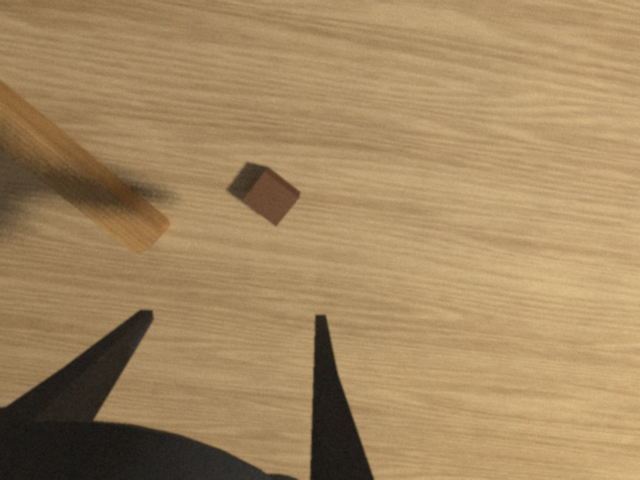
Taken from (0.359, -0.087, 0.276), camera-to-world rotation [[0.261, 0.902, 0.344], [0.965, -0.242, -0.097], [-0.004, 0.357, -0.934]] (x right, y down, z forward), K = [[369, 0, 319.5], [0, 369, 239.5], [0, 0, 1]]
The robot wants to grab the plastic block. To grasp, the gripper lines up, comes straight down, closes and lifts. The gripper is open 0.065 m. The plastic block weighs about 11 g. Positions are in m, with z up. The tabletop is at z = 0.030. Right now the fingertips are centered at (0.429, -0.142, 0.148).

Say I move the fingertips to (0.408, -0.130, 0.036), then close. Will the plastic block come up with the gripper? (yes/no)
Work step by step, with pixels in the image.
Open fingertips: (228, 190) and (326, 193)
Their height above the table: 0.006 m
Way in: clear.
The fingers overlap it by 0.012 m from their tips.
Width at the pads: 0.035 m
Once gripped, the pads press on it head-on.
Weight: about 11 g
Center of mass: (272, 196), 0.003 m horizontally from the middle of where it's gripped
The pads can hold that.
Answer: yes

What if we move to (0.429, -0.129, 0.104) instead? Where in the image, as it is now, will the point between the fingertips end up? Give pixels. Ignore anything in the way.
(277, 263)

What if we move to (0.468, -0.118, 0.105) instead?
(317, 320)

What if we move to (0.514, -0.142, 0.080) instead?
(301, 367)

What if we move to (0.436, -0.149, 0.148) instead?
(224, 333)

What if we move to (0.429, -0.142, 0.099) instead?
(254, 264)

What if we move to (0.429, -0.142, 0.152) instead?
(232, 321)

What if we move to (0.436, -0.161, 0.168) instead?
(177, 373)

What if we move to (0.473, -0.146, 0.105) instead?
(272, 339)
